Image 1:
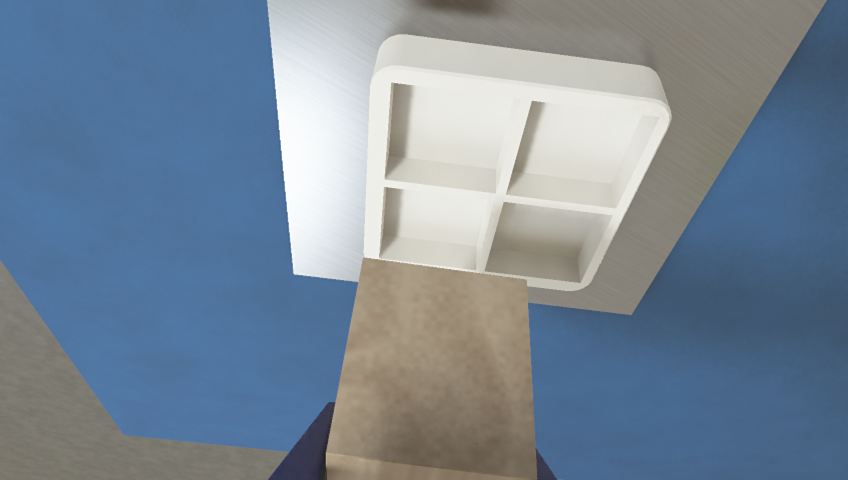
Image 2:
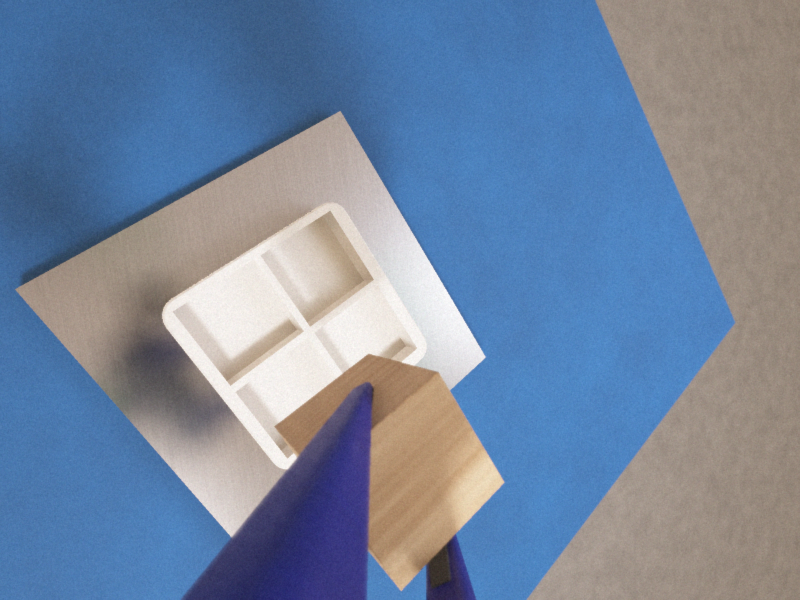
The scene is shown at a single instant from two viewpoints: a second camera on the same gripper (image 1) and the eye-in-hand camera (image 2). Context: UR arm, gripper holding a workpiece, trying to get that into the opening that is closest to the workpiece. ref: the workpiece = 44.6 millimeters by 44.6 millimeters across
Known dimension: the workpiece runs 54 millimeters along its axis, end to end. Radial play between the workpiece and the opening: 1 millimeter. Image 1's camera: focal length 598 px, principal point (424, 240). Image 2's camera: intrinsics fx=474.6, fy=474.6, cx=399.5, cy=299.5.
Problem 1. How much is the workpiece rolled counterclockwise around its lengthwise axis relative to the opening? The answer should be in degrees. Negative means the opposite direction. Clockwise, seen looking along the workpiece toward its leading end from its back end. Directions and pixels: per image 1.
-1

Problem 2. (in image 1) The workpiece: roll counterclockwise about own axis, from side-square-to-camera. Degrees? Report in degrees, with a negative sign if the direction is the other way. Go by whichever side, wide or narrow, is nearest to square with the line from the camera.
-5
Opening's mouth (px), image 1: (447, 142)
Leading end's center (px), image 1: (434, 315)
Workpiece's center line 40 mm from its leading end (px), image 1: (424, 445)
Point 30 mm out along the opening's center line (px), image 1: (443, 195)
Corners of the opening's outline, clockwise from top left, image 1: (391, 82), (520, 99), (496, 193), (384, 179)
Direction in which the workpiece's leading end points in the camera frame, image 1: [0.07, -0.74, 0.67]
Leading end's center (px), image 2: (353, 432)
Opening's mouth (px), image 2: (297, 397)
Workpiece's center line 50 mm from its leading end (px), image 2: (413, 474)
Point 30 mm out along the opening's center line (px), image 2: (313, 409)
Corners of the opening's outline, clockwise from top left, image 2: (235, 392), (308, 337), (354, 402), (287, 458)
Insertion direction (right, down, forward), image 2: [-0.45, 0.00, 0.89]
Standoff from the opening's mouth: 80 mm
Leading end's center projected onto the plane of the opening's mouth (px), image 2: (300, 395)
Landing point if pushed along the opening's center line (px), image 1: (447, 145)

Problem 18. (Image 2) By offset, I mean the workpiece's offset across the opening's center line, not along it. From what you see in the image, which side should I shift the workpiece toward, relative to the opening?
The left

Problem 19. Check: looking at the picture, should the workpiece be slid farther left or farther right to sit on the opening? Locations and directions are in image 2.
Farther left

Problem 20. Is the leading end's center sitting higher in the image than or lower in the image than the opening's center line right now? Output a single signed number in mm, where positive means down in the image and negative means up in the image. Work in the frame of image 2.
-1

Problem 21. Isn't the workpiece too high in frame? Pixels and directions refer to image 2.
Yes
